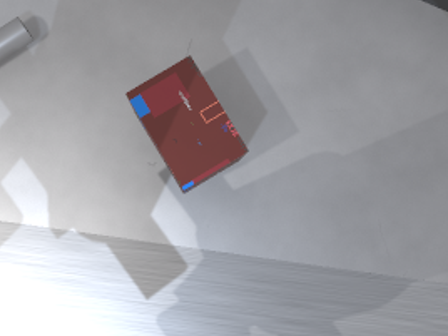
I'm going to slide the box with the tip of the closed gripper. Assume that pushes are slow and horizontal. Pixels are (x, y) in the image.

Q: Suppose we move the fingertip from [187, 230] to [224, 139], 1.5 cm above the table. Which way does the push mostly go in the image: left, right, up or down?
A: up

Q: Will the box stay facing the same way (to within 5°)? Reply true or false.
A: false
